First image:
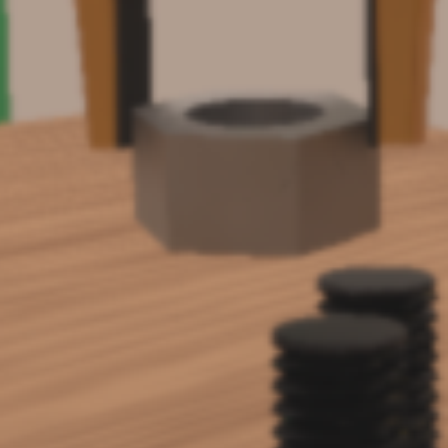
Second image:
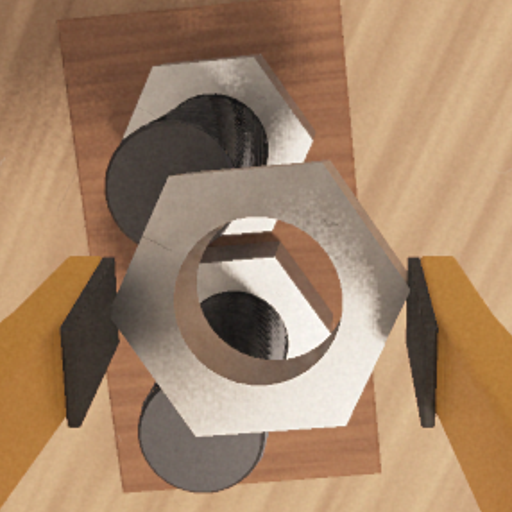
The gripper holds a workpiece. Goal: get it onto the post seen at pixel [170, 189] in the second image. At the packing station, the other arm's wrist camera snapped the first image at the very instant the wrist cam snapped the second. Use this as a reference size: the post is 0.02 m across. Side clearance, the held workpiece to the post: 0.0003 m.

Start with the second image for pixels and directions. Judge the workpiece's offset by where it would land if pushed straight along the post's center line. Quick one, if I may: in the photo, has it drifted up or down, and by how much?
Down, 11.1 mm

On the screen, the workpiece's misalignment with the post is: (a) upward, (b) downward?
(b) downward

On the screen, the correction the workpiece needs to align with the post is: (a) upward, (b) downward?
(a) upward

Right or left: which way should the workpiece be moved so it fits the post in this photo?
left

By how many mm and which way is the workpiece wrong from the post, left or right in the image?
15.3 mm right

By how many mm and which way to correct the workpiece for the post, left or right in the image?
15.3 mm left

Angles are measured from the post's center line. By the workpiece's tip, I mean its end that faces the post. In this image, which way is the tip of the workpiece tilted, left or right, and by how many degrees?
Right, 2 degrees

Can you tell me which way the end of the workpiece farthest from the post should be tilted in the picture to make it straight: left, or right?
Right

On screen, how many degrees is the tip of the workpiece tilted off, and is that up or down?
6°, down

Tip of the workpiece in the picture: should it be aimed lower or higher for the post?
higher

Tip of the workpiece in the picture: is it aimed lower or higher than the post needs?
lower
